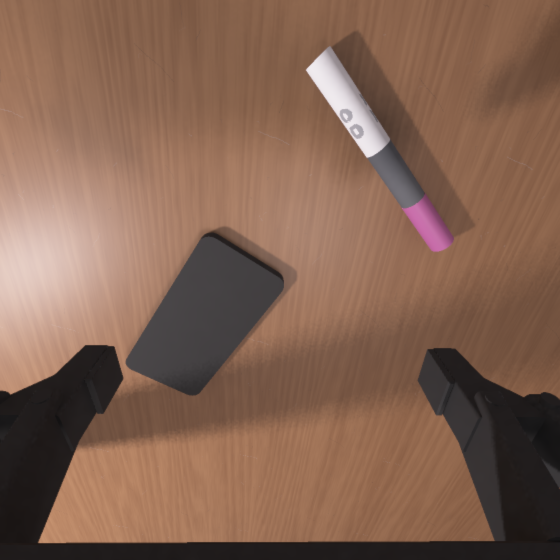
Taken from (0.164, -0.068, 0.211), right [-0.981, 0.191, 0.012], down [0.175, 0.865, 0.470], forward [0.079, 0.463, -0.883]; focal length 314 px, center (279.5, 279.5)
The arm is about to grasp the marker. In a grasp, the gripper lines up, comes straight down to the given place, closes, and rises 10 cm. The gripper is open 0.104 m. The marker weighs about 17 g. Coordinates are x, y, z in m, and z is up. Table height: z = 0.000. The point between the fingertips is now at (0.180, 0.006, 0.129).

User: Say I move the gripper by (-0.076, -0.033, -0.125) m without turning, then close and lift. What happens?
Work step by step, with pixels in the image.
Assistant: Open fingertips: (298, 163) and (463, 166)
Their height above the table: 0.004 m
Way in: clear.
The fingers overlap it by 0.012 m from their tips.
Width at the pads: 0.032 m
Once gripped, the pads press on it head-on.
Weight: about 17 g
Center of mass: (388, 163), 0.002 m horizontally from the middle of where it's gripped
The pads can hold that.
Answer: It's held firmly, and lifts cleanly.

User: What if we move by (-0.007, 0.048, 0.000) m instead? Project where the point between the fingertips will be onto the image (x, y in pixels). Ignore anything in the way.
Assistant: (313, 447)

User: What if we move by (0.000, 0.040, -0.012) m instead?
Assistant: (290, 411)

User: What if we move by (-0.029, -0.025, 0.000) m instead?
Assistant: (349, 286)

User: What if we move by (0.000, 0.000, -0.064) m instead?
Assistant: (273, 277)

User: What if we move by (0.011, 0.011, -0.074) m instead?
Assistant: (257, 289)

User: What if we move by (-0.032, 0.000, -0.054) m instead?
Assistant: (336, 275)

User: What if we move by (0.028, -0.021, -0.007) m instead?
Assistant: (178, 316)

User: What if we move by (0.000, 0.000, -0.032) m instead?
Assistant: (272, 311)
